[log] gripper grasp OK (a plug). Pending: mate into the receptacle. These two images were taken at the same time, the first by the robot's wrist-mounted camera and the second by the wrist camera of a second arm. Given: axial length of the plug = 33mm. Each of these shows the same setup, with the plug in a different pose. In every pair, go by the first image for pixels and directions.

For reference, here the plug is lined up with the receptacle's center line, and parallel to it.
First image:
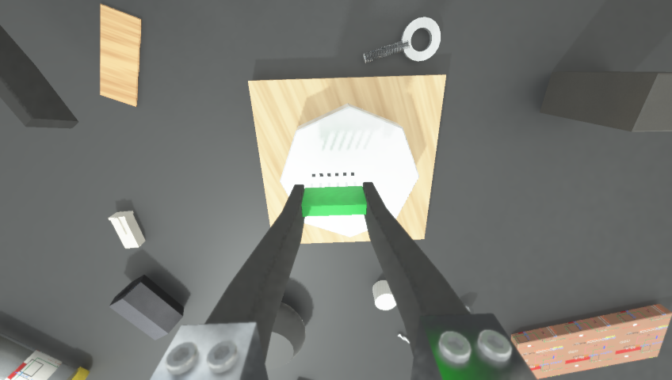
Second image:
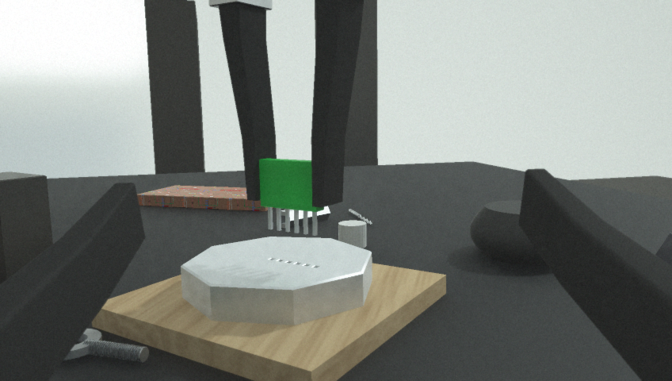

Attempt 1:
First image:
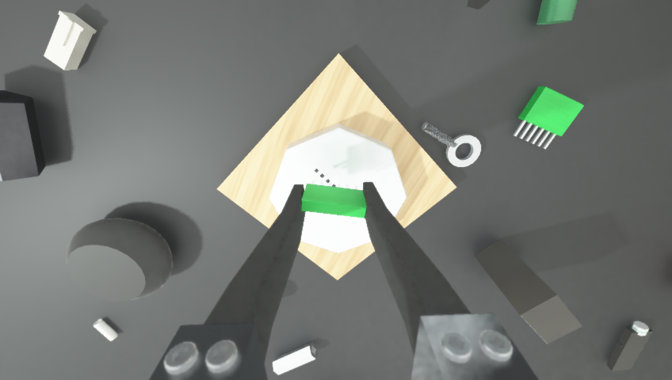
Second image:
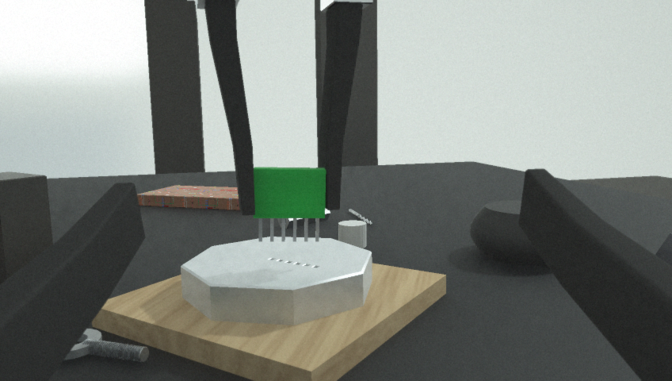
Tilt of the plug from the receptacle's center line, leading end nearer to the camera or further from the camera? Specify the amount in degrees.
2° further

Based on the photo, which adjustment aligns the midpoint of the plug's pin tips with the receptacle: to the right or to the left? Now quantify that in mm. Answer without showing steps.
2 mm left

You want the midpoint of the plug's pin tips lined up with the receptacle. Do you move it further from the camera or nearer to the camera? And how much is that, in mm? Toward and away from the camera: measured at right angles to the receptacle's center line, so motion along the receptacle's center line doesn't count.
5 mm further

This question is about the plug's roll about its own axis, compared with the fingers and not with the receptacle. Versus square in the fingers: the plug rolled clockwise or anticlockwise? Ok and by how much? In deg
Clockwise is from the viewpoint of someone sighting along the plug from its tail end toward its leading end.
9° clockwise

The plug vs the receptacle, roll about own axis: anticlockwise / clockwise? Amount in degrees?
38° anticlockwise

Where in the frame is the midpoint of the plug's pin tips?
(334, 184)

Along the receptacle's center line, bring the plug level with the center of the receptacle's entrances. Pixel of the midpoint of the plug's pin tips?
(334, 177)

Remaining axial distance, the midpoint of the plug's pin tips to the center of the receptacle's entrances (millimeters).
11 mm

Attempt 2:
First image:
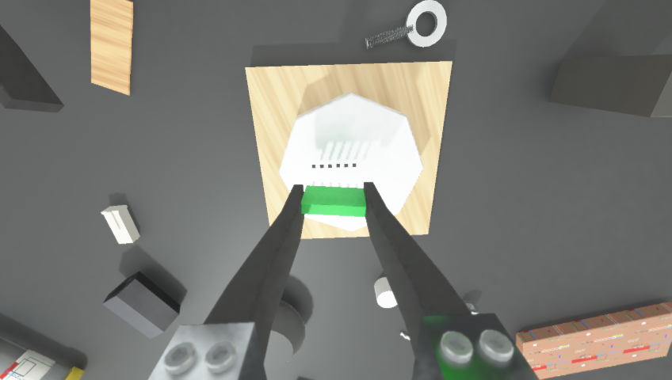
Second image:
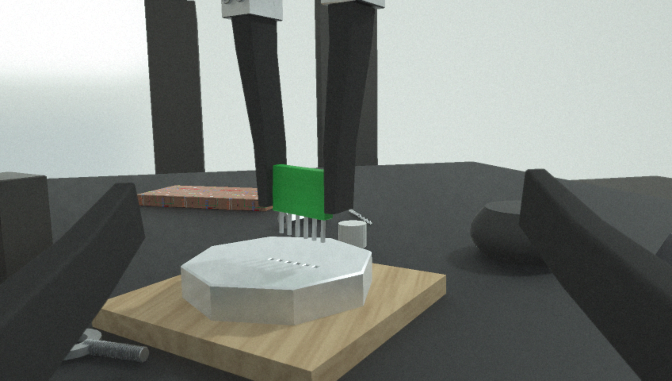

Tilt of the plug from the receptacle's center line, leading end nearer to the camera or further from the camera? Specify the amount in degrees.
0°

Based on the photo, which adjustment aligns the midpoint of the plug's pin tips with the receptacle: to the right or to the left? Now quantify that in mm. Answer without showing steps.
0 mm

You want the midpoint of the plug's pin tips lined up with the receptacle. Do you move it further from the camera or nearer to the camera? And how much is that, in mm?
7 mm nearer

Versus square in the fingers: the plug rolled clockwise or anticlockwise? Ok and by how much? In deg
4° clockwise

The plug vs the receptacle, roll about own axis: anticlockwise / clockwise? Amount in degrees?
4° clockwise

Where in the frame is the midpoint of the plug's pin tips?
(335, 183)

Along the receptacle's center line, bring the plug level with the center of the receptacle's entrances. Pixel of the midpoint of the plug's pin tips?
(334, 177)

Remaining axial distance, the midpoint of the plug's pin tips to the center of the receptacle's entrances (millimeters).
10 mm

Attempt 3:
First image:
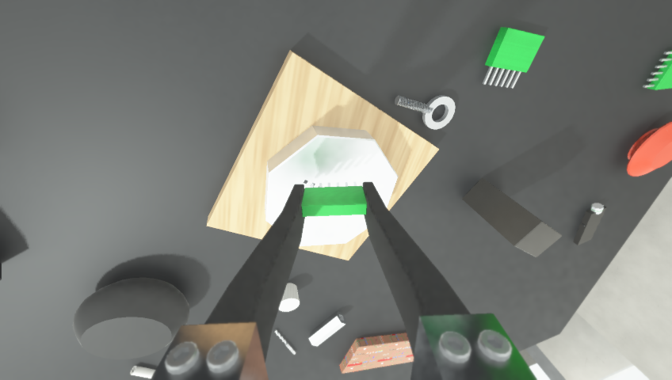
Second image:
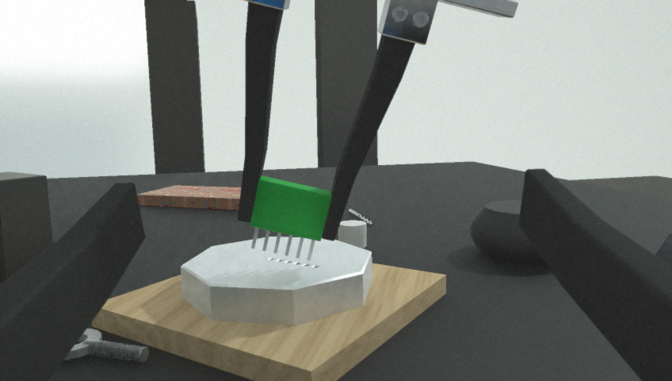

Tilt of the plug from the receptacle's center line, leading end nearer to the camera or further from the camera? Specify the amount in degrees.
15° further

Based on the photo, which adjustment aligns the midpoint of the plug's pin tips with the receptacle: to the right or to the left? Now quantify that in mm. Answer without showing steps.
7 mm left

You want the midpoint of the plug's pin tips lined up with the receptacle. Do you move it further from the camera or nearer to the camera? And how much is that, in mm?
5 mm further

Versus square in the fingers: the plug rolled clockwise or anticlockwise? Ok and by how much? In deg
0°

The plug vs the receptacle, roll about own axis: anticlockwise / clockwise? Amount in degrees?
34° anticlockwise

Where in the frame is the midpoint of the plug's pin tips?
(333, 183)

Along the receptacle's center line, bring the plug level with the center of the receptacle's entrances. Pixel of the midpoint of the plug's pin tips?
(330, 178)

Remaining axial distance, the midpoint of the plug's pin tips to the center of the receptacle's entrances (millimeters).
6 mm

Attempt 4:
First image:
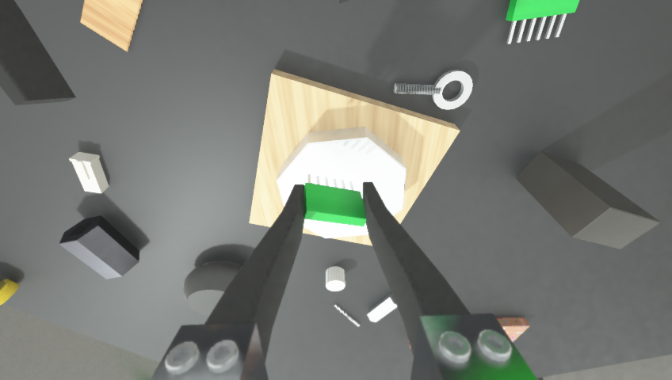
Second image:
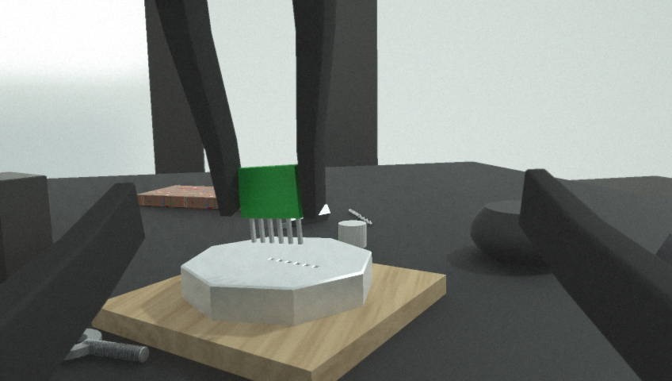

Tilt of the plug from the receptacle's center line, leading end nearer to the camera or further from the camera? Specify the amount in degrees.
1° nearer

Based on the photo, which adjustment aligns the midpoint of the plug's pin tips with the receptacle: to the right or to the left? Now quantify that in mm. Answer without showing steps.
0 mm

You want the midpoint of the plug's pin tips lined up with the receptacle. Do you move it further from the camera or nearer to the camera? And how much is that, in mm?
18 mm further

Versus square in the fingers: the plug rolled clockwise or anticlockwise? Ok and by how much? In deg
18° clockwise

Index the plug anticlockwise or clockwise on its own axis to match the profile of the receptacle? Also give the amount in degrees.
0°

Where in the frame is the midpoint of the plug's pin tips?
(330, 178)

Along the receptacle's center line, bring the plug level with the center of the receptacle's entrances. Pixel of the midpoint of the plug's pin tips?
(329, 165)

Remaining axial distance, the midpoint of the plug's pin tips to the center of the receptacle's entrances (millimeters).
14 mm
